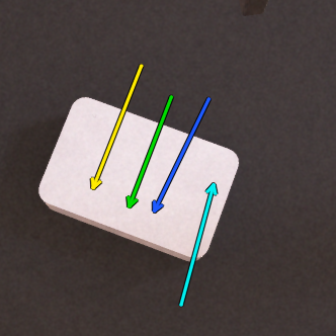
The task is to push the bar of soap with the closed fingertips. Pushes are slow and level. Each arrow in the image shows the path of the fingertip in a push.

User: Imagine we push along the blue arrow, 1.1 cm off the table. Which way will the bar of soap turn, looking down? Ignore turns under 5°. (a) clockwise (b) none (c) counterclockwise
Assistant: a
